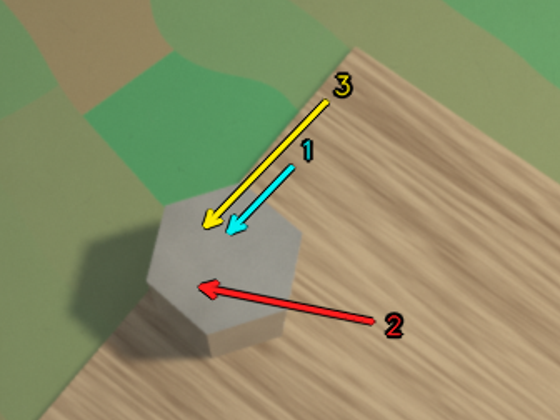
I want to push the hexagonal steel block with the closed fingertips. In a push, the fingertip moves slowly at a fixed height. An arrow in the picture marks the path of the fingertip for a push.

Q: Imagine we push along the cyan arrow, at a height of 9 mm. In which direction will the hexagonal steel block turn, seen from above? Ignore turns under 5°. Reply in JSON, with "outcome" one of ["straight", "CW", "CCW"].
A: {"outcome": "CCW"}
